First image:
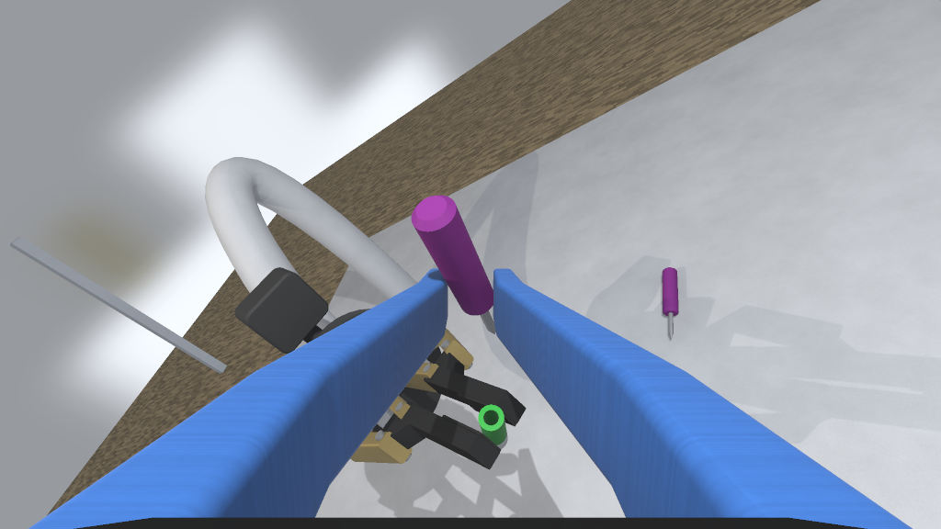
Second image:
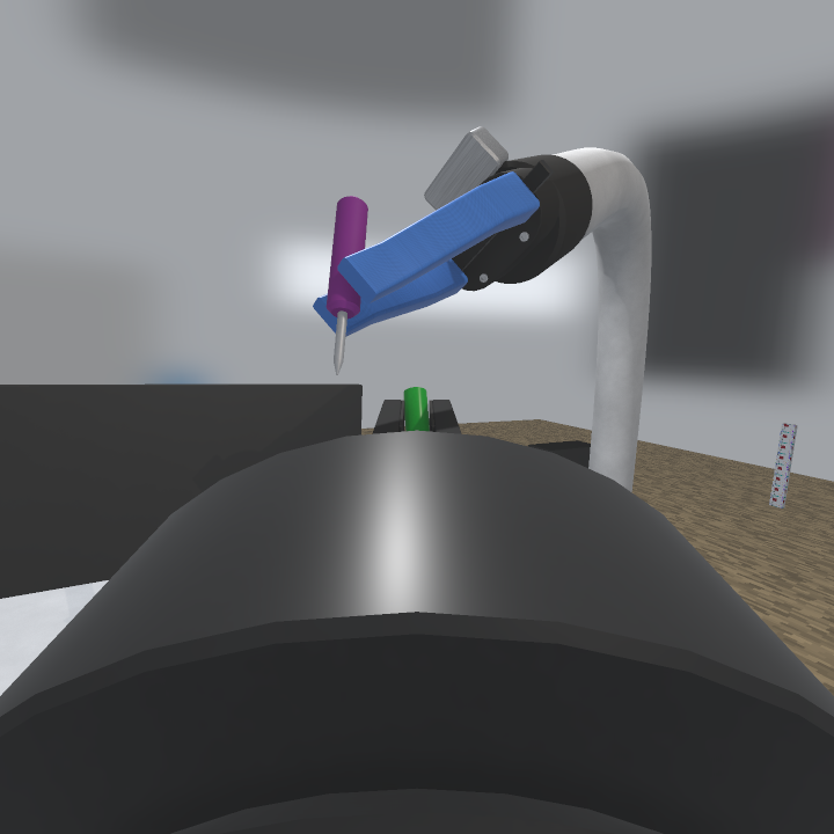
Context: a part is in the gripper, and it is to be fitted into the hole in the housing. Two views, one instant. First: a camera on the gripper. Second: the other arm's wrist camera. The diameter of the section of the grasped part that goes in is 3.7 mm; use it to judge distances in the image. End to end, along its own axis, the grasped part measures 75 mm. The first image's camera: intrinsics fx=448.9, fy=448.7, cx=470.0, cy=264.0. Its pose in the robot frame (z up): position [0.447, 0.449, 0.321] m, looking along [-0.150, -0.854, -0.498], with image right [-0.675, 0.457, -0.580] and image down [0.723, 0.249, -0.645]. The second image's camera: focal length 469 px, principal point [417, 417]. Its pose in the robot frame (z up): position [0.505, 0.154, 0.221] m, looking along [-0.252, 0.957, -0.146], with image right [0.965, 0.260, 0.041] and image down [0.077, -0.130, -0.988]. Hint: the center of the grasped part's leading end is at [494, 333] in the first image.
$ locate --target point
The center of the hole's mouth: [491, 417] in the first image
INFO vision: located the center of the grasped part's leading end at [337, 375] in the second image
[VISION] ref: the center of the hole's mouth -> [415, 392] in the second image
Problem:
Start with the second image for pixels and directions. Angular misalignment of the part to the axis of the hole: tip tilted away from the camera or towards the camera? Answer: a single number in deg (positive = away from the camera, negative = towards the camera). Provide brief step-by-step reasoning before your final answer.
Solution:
Tip at [337, 375]
50 mm back along its center line: [348, 256]
If it were straight, that would be at [337, 265]
The difference has a component of 10.6 px towards the camera
At about 1.78 px/mm, that's 10.6 / 1.78 = 6.0 mm
Its rear end leans asin(6.0 / 50) = 7° that way, so its tip points away from the camera
So: 7
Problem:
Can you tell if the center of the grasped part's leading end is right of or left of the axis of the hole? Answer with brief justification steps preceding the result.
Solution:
Tip at [337, 375], hole at [415, 392]
Gap along the axis ≈ 0.5 mm
Pushed straight in, it lands at [337, 376]
Its miss has a component of 77.3 px left
Scale that way ≈ 2.66 px/mm
Offset = 77.3 / 2.66 = 29.1 mm
So: Left
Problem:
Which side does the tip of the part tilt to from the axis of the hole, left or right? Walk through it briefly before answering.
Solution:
Tip at [337, 375]
50 mm back along its center line: [348, 256]
If it were straight, that would be at [337, 265]
The difference has a component of 11.9 px right
At about 2.54 px/mm, that's 11.9 / 2.54 = 4.7 mm
Its rear end leans asin(4.7 / 50) = 5° that way, so its tip points left
So: Left
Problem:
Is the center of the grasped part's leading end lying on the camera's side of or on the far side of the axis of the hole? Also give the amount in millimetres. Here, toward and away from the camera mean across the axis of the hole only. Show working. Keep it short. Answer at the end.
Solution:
The second image: tip at [337, 375], hole at [415, 392]
The first image: tip at [494, 333], hole at [491, 417]
Let g be the gap along the axis, d the offset away from the second image's camera, and s the offset to the right in the second image
s ≈ -29.0 mm
In the second image it looks 8.0 mm out along the axis: 0.9 g - 0.44 d - 0.04 s = 8.0
In the first image it looks 9.3 mm across the axis (right is positive): 0.72 d - 0.69 s = 9.3
Solving: g = 0.3 mm, d = -14.9 mm
So: 14.9 mm to the camera's side
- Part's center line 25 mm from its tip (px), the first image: [478, 302]
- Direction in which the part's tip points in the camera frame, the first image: [0.27, 0.56, 0.78]
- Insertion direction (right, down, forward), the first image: [0.12, 0.59, 0.80]
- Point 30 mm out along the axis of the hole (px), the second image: [410, 328]
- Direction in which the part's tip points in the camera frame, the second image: [-0.04, 0.96, -0.29]
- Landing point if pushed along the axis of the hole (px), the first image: [494, 334]
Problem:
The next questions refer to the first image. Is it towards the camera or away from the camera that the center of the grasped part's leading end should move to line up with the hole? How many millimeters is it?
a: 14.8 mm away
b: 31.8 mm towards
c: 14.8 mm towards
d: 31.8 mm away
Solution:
b
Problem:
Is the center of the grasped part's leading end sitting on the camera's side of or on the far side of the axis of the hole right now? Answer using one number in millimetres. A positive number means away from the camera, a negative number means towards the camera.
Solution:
31.8
